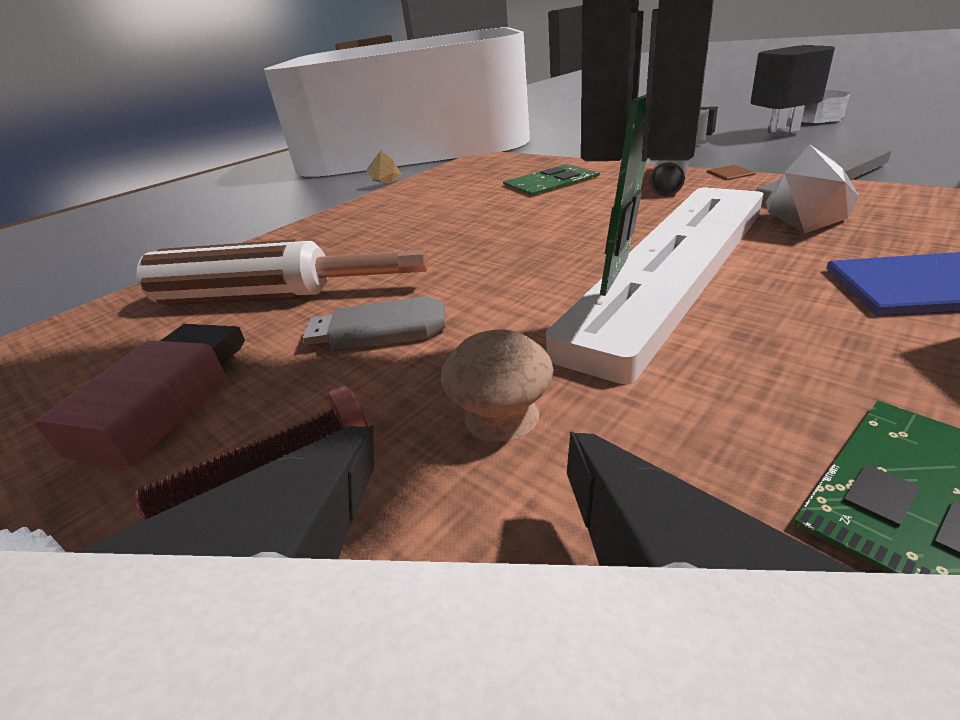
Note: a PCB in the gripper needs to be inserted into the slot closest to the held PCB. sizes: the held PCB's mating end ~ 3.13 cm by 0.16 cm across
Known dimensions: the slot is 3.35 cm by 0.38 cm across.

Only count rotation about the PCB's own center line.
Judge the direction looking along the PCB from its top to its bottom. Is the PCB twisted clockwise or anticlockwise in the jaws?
Clockwise
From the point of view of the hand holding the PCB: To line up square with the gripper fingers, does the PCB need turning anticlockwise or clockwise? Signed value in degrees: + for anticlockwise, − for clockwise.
+3
